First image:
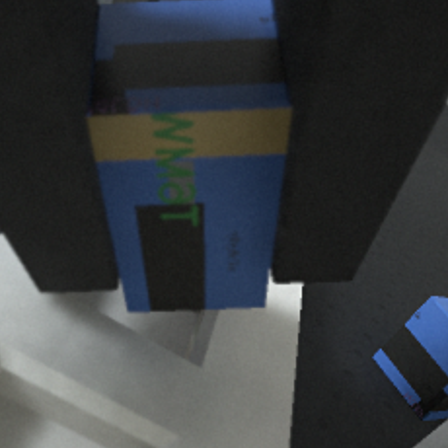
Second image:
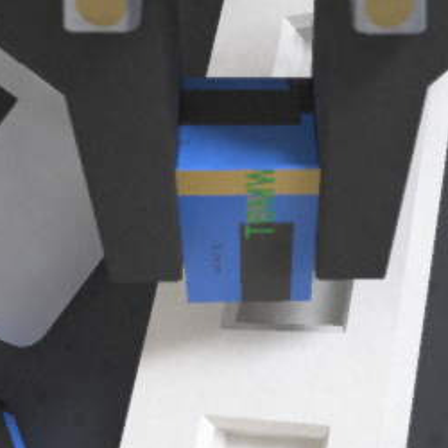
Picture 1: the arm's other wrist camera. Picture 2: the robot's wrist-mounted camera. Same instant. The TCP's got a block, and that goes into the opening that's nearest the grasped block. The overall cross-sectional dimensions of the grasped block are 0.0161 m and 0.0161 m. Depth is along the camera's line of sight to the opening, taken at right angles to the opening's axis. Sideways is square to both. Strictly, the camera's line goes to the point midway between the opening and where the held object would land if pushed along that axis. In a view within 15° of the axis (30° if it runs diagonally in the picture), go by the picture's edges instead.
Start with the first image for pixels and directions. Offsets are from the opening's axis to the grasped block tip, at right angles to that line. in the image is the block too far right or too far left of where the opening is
too far right

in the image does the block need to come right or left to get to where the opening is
left

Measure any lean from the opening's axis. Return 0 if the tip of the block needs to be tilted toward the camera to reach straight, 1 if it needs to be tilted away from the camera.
0

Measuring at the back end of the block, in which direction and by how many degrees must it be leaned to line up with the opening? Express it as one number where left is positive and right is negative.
-23°

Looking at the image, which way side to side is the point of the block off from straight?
Right

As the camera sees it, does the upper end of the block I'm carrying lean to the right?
No

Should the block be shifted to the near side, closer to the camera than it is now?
Yes

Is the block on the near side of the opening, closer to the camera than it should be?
No

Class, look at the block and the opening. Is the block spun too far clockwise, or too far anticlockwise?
anticlockwise
